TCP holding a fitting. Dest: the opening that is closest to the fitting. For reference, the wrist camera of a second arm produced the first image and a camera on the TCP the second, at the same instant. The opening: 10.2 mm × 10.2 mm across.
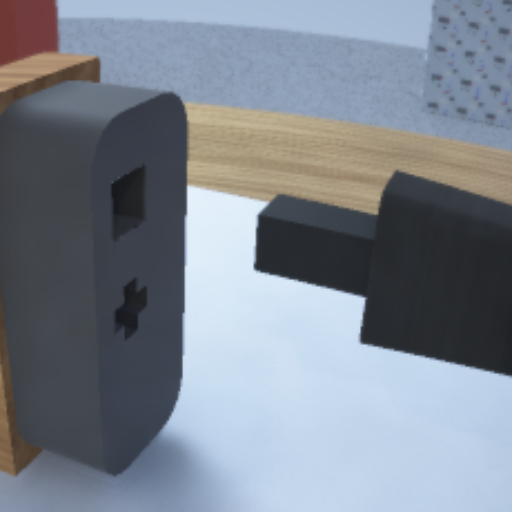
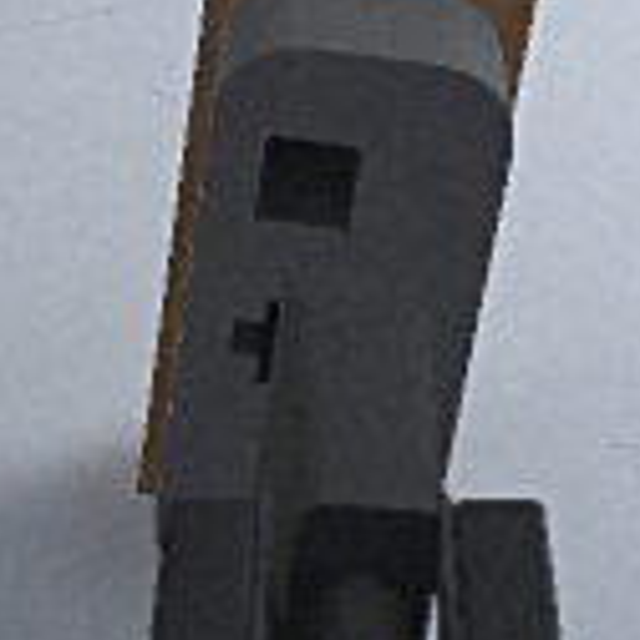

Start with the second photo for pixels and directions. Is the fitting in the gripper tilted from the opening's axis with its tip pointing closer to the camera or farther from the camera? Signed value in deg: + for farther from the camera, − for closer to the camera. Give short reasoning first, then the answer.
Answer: If it were straight, the fitting would be seen about 32° from end-on
It's seen about 32° from end-on
Its back end leans 32 - 32 = 0°
Answer: 0
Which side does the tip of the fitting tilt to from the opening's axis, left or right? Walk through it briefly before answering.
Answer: Tip at (328, 308)
30 mm back along its center line: (345, 496)
If it were straight, that would be at (326, 494)
The difference has a component of 18.9 px right
At about 11.75 px/mm, that's 18.9 / 11.75 = 1.6 mm
Its back end leans asin(1.6 / 30) = 3° that way, so its tip points left
Answer: Left
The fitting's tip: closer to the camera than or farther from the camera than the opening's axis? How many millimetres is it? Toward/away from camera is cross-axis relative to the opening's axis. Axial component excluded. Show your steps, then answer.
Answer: The second photo: tip at (328, 308), opening at (307, 184)
The first photo: tip at (265, 231), opening at (129, 202)
Let g be the gap along the axis, d the offset away from the second photo's camera, and s the offset to the right in the second photo
s ≈ 2.3 mm
In the second photo it looks 12.1 mm out along the axis: 0.48 g + 0.88 d - 0.01 s = 12.1
In the first photo it looks 21.5 mm out along the axis: 0.88 g + 0.26 d + 0.4 s = 21.5
Solving: g = 23.0 mm, d = 1.2 mm
Answer: Farther, 1.2 mm
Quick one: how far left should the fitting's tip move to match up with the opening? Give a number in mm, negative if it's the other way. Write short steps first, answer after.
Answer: Tip at (328, 308), opening at (307, 184)
Gap along the axis ≈ 23.1 mm
Pushed straight in, it lands at (329, 194)
Its miss has a component of 22.0 px right
Scale that way ≈ 9.4 px/mm
Offset = 22.0 / 9.4 = 2.3 mm
Answer: 2.3
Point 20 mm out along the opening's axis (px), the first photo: (241, 227)
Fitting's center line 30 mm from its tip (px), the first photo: (454, 276)
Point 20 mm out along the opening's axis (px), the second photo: (304, 281)
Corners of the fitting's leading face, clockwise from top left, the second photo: (287, 265), (380, 273), (367, 351), (276, 343)
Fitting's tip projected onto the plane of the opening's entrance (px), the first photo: (136, 202)
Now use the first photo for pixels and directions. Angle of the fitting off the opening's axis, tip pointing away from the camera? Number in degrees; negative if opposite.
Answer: -3
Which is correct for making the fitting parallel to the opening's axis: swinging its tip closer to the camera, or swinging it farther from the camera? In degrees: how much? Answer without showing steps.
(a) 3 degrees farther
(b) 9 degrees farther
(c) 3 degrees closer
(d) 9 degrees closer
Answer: a
